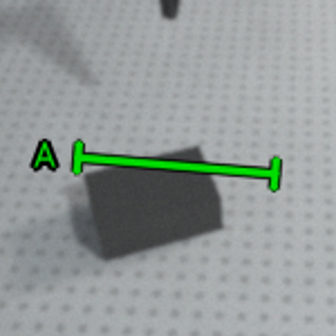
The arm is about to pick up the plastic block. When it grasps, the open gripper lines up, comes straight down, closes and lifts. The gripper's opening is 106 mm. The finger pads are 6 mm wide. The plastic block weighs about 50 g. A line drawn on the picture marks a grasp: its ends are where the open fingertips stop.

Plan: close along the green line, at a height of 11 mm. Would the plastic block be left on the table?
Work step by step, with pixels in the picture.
Open fingertips: [78, 157] and [275, 174]
Way in: clear.
The fingers overlap it by 13 mm from their tips.
They meet a corner or a slope.
That's too steep for friction to hold.
Answer: Yes
